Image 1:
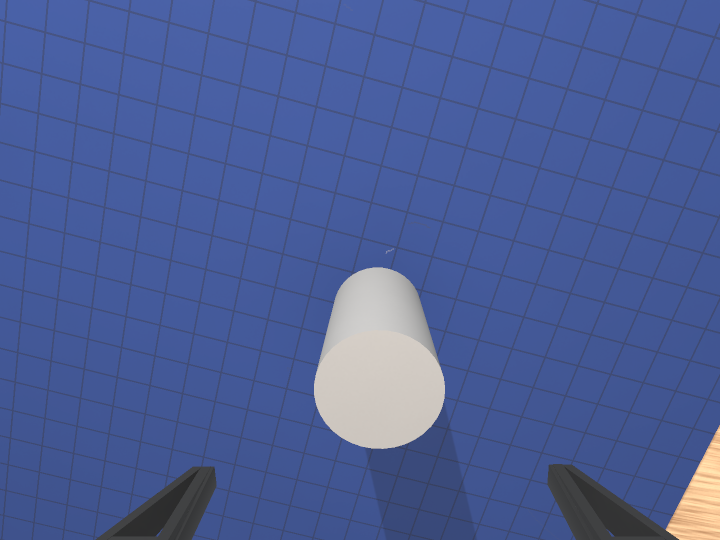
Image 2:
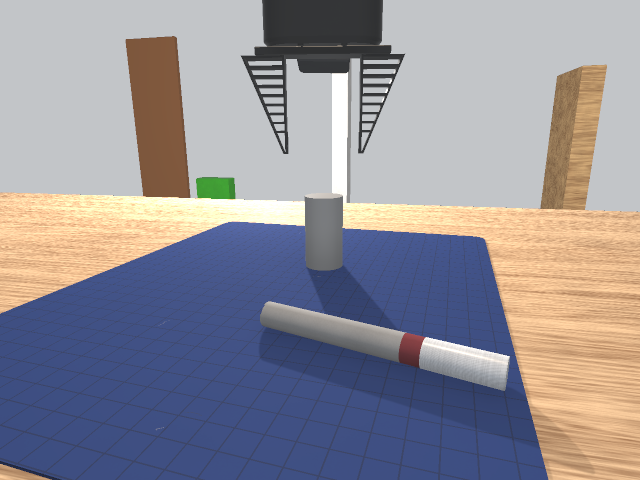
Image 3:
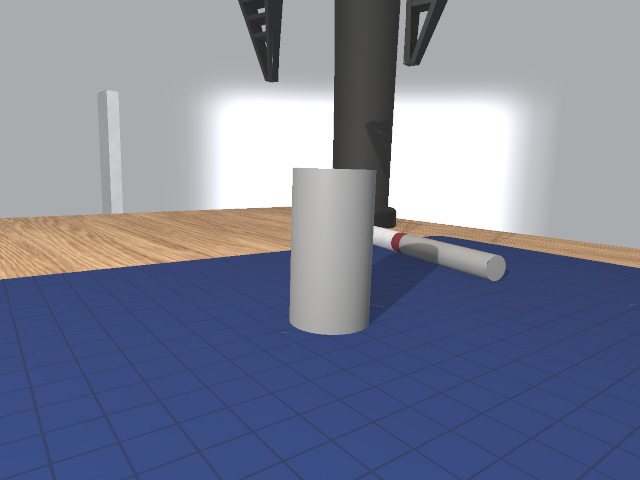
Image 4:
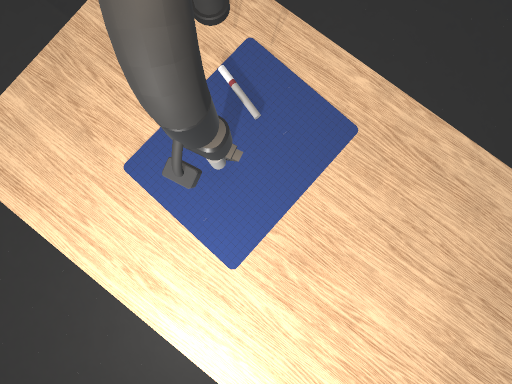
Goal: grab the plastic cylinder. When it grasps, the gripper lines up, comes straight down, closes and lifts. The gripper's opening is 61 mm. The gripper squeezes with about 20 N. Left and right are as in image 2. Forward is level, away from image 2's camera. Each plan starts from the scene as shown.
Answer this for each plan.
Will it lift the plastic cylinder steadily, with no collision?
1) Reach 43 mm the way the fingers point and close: Yes
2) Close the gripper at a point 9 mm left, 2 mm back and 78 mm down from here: Yes
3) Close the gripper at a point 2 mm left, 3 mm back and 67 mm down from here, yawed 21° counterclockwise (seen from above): Yes
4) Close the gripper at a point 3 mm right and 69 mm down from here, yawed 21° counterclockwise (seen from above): Yes
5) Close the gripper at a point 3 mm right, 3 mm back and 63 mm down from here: Yes
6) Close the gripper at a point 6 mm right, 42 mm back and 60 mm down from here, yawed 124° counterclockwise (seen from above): No
